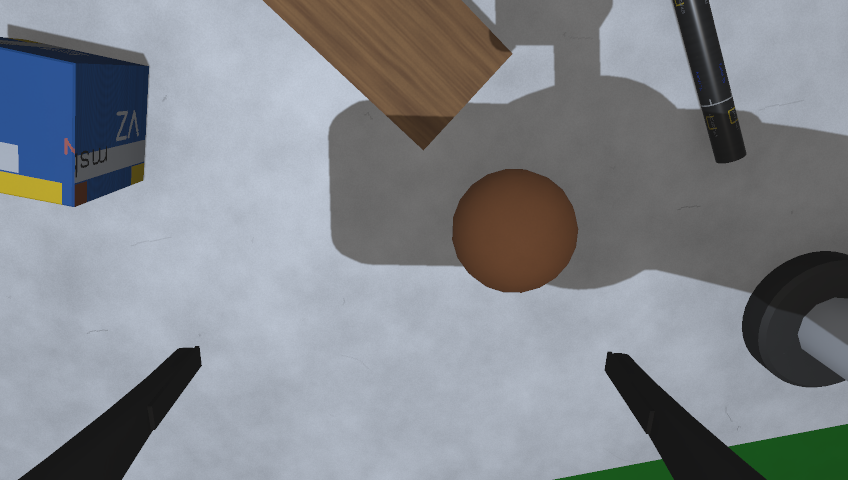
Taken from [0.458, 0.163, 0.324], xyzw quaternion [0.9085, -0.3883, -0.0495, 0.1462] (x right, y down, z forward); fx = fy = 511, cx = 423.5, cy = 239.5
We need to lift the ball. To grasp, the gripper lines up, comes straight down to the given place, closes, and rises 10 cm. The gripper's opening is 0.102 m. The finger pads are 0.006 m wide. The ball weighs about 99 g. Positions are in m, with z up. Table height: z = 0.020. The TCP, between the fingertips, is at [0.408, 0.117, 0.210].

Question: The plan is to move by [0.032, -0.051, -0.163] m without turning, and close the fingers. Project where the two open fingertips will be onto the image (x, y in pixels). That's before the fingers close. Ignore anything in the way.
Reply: [423, 223] and [602, 226]

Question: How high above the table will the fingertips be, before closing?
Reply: 0.027 m

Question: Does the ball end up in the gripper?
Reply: Yes

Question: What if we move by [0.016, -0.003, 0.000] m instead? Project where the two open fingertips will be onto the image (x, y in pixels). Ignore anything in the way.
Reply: [250, 321] and [662, 327]

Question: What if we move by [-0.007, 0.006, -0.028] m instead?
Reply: [207, 310] and [543, 315]

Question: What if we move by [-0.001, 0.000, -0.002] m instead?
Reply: [202, 353] and [601, 358]

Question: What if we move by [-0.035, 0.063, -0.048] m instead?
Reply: [35, 229] and [349, 235]
